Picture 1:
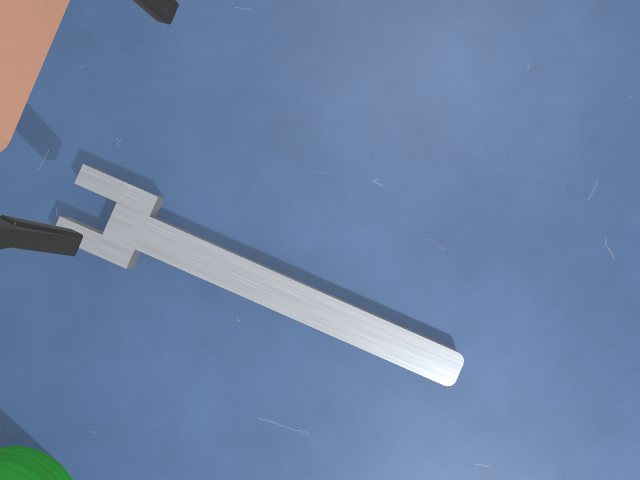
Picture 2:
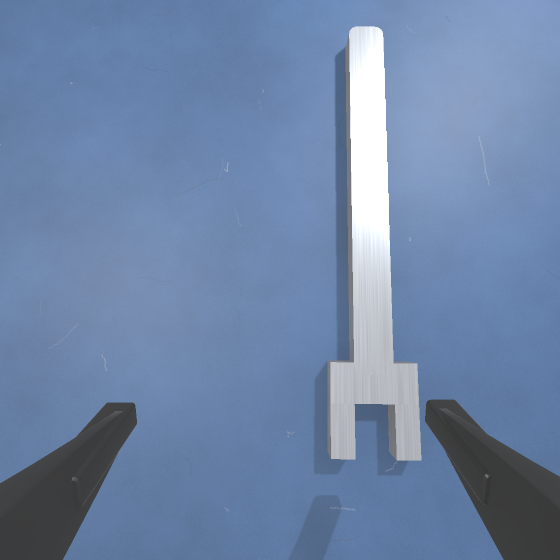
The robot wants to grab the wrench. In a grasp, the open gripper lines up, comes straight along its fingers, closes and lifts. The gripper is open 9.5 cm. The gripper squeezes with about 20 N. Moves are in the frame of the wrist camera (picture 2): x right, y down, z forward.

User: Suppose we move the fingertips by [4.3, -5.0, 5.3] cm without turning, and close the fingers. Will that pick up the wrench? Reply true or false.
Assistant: true

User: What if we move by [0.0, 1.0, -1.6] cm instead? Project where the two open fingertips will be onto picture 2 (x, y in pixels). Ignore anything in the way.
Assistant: [113, 471] and [448, 468]

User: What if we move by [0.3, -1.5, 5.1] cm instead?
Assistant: [188, 340] and [387, 339]
